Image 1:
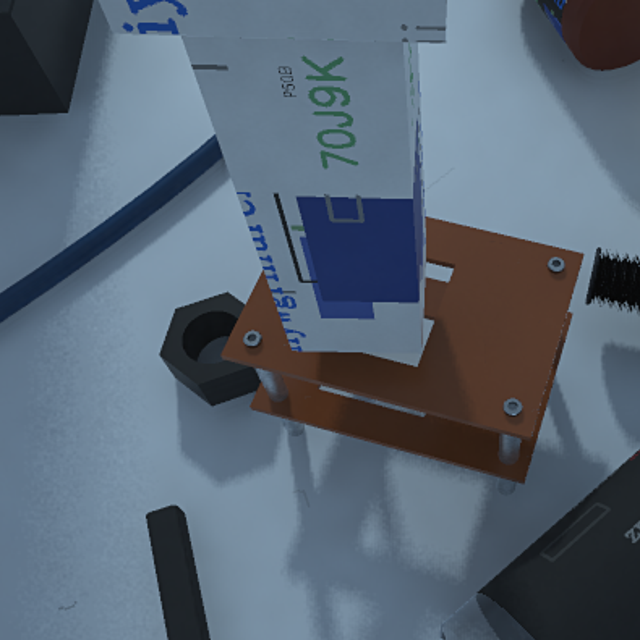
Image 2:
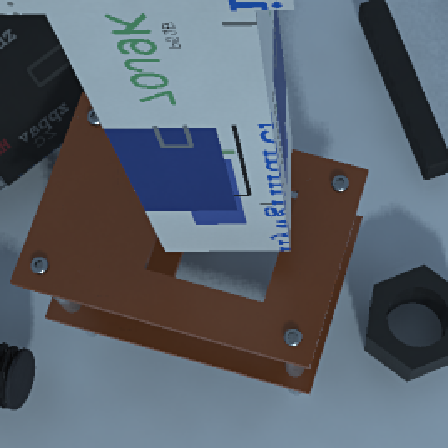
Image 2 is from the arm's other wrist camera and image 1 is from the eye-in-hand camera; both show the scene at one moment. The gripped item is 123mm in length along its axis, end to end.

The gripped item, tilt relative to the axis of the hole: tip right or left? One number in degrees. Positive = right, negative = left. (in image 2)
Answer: 2

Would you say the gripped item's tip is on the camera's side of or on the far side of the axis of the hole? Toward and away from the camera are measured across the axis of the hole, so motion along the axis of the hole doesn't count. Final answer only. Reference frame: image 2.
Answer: Far side

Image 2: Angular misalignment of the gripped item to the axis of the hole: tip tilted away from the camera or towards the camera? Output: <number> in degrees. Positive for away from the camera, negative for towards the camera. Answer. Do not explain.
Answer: -1

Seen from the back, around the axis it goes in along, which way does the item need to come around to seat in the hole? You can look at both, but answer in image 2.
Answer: Clockwise

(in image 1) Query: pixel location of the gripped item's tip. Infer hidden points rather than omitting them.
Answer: (361, 298)

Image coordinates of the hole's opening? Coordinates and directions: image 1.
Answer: (377, 299)

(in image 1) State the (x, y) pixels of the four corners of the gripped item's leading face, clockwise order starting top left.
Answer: (307, 248), (423, 251), (419, 352), (296, 349)

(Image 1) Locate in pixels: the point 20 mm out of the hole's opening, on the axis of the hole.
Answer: (367, 246)

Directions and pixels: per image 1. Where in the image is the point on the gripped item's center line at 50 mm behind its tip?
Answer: (333, 136)

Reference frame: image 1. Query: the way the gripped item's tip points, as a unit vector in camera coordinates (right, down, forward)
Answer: [-0.03, 0.44, 0.90]

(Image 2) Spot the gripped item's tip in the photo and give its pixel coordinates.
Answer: (229, 194)

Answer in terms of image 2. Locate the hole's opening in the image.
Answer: (222, 228)

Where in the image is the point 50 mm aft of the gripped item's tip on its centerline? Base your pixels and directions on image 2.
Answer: (192, 57)

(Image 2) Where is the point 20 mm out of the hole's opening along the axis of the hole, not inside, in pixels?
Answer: (212, 189)

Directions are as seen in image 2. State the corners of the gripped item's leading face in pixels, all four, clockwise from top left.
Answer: (174, 142), (288, 140), (287, 248), (169, 250)

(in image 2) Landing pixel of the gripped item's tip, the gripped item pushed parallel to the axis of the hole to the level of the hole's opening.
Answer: (232, 209)

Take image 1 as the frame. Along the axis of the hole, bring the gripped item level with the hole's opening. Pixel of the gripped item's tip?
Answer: (366, 317)
